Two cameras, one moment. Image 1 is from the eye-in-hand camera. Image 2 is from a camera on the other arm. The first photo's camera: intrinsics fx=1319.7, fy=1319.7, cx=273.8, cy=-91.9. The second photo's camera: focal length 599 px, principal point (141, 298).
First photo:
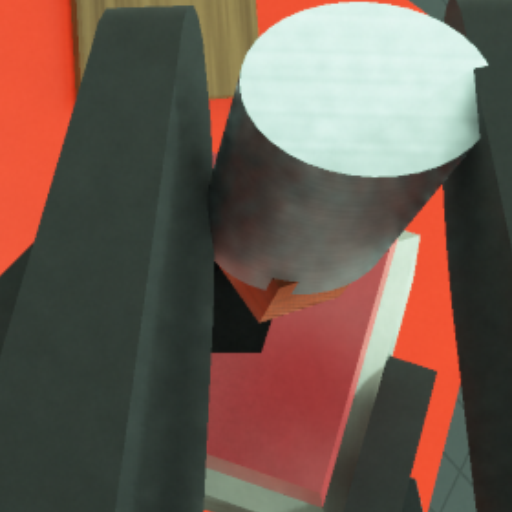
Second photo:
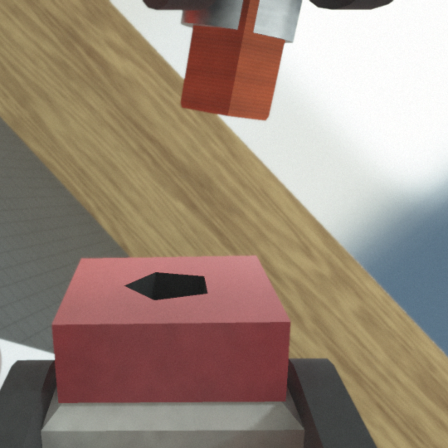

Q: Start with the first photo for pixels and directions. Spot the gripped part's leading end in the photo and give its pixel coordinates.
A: (279, 254)
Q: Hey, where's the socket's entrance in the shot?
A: (223, 298)
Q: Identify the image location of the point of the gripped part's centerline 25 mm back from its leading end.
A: (353, 115)
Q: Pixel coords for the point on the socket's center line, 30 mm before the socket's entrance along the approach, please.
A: (177, 144)
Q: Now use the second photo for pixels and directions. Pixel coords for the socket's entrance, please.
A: (169, 285)
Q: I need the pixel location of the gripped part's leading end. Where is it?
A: (222, 113)
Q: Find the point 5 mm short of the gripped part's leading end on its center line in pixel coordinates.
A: (233, 55)
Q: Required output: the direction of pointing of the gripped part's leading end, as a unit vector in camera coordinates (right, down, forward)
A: [-0.15, 0.93, 0.35]
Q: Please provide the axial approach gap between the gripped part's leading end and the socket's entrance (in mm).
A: 16.6 mm
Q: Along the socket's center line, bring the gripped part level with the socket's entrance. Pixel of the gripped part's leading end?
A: (219, 285)
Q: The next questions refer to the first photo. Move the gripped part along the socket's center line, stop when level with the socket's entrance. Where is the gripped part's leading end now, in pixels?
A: (290, 323)
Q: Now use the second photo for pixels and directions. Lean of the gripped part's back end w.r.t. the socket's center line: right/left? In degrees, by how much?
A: Right, 10°
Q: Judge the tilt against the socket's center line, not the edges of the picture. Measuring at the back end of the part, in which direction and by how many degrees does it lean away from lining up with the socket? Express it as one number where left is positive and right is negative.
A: -10°
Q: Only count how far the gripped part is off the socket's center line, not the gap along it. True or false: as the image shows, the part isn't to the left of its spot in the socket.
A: True
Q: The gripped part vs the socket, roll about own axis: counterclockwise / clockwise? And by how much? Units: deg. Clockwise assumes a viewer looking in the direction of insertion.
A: Counterclockwise, 19°
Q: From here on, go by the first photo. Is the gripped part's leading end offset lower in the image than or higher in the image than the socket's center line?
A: Lower
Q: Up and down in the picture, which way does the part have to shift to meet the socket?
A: Up
